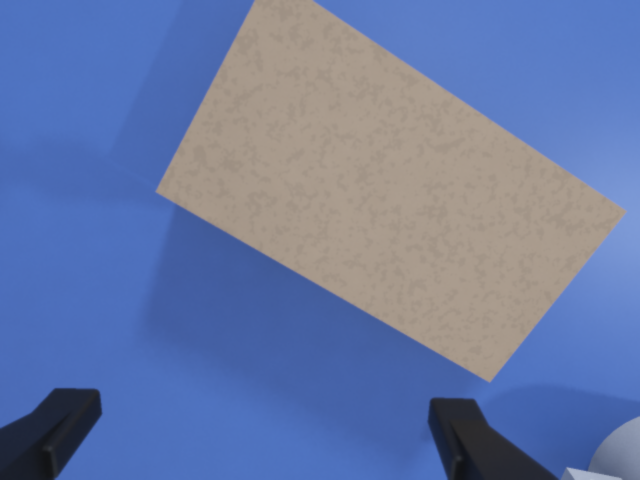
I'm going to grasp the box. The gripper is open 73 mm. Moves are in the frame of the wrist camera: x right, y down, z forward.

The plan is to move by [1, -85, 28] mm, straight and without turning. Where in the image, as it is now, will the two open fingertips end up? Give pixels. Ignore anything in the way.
[152, 69] and [409, 77]

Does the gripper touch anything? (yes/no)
no

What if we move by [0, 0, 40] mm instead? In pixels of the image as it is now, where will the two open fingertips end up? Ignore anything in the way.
[162, 357] and [398, 363]

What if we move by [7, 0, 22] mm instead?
[165, 373] and [433, 380]
